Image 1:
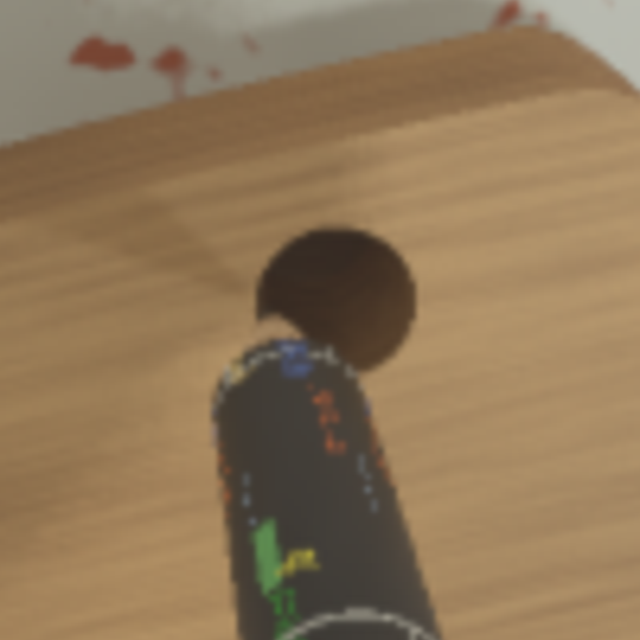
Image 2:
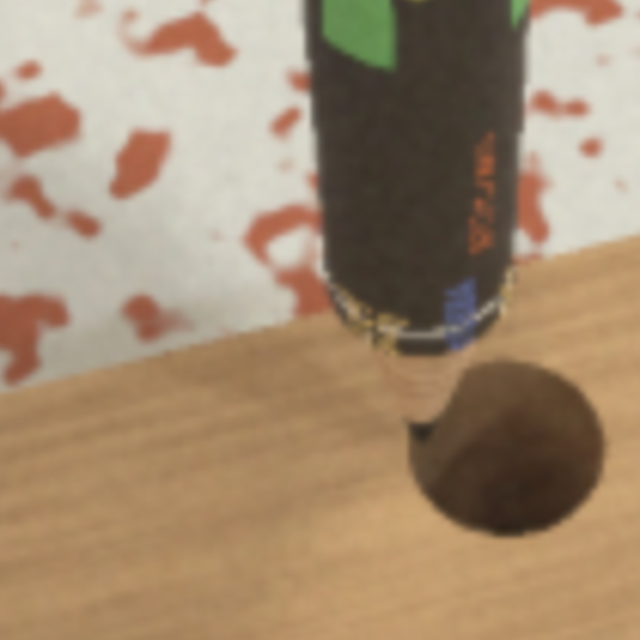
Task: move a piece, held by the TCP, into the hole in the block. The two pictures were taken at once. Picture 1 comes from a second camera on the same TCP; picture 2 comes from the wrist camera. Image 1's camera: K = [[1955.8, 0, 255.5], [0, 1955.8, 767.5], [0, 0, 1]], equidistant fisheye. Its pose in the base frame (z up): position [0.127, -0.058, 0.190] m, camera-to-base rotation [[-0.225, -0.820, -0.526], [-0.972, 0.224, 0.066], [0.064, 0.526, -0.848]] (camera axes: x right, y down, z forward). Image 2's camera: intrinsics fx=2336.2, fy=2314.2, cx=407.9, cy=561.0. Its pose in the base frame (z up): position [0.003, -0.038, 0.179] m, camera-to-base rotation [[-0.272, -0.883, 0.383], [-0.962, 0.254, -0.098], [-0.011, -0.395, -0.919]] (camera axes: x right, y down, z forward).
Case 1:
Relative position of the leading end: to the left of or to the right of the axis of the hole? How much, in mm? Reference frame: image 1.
5.8 mm left

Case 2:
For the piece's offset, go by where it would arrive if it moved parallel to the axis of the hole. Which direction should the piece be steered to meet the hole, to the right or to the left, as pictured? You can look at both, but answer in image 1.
It should be steered to the right.
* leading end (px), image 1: [268, 314]
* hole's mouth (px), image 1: [335, 304]
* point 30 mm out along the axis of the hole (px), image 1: [377, 434]
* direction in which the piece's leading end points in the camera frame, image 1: [-0.06, -0.53, 0.85]
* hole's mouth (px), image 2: [506, 447]
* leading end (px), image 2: [421, 436]
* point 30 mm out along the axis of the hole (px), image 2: [520, 224]
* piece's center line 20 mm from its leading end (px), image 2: [419, 294]
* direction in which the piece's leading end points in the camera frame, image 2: [0.01, 0.39, 0.92]
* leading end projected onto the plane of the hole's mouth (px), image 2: [421, 451]
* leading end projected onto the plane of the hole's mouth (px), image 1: [266, 306]
